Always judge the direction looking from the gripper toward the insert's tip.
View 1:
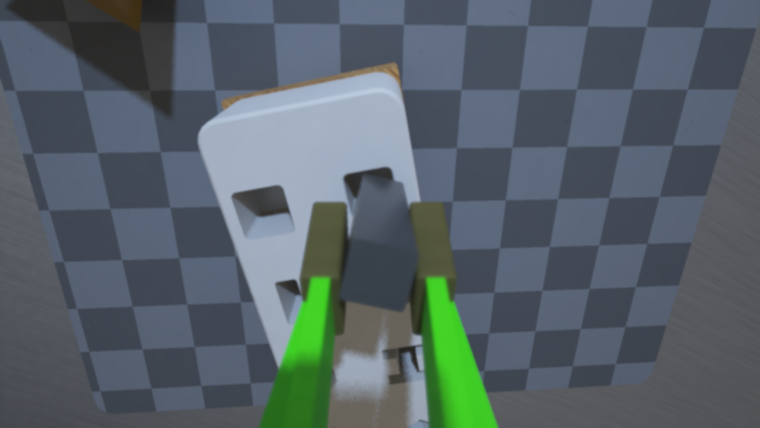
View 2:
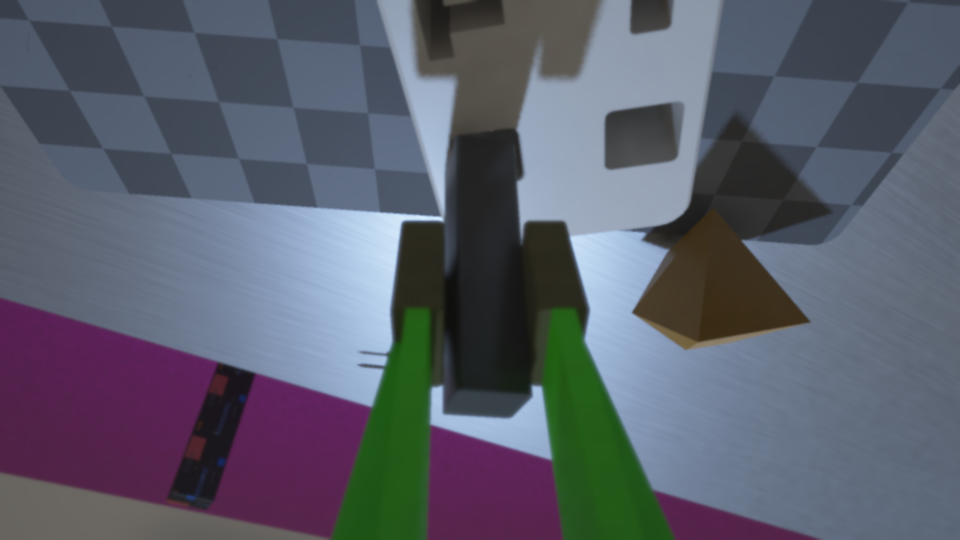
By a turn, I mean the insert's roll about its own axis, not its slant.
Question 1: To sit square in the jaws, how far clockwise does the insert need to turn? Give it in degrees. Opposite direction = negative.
-12.9
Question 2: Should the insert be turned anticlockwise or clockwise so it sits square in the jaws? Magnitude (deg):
12.9 deg anticlockwise
